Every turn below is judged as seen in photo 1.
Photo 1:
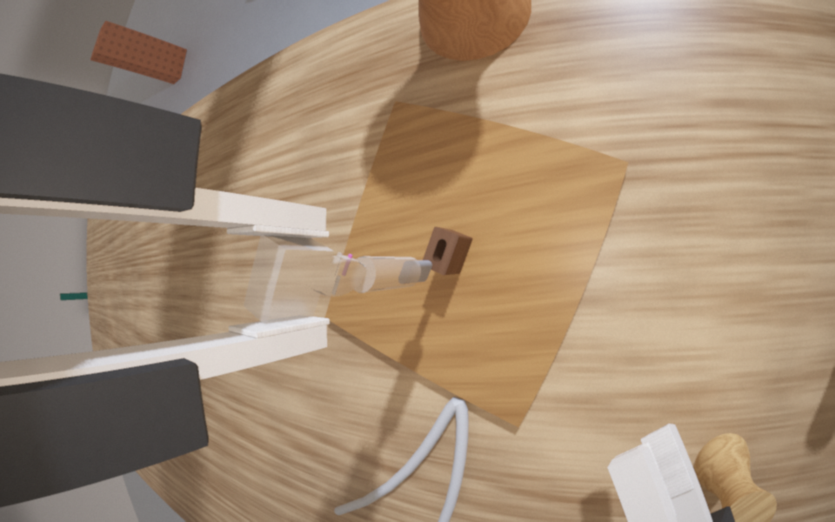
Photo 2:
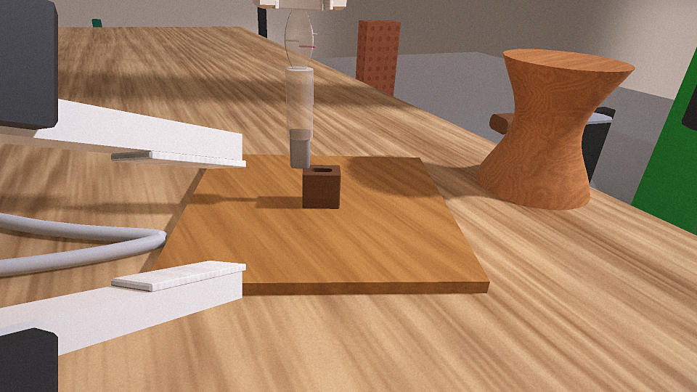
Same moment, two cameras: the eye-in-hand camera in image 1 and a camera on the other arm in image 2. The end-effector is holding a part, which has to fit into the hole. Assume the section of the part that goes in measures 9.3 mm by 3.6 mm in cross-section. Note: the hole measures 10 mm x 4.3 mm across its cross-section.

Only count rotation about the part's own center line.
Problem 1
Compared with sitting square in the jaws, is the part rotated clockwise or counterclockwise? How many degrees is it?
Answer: Clockwise, 24 deg
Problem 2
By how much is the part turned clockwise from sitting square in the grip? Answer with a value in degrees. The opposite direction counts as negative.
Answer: +24
